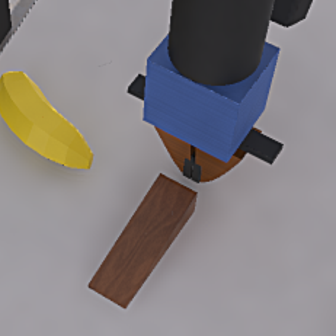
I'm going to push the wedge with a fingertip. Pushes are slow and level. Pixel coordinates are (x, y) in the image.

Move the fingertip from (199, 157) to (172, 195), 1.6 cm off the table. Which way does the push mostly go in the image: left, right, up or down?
down

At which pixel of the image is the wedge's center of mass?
(152, 229)

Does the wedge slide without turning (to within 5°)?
Yes.
